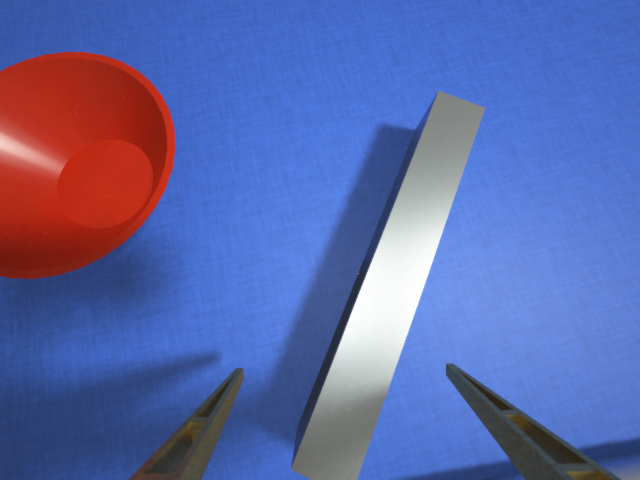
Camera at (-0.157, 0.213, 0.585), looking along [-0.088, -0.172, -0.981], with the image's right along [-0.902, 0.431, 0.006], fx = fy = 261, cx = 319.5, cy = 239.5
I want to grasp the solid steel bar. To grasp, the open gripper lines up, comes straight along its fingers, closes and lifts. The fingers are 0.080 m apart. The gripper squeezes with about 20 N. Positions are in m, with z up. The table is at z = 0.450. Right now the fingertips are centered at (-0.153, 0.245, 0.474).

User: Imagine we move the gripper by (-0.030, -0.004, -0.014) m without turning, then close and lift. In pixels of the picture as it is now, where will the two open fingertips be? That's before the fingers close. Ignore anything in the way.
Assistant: (309, 325) and (482, 322)

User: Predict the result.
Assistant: It swings in the fingers, since they grip too far from its center of mass.

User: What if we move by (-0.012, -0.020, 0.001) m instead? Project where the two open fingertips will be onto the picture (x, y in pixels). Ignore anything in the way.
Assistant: (252, 312) and (448, 308)

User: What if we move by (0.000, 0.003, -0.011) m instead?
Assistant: (253, 372) and (437, 369)

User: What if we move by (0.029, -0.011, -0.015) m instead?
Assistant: (184, 369) and (363, 366)

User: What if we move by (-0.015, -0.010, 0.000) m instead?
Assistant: (269, 330) and (465, 326)

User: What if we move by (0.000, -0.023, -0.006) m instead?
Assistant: (227, 316) and (411, 313)
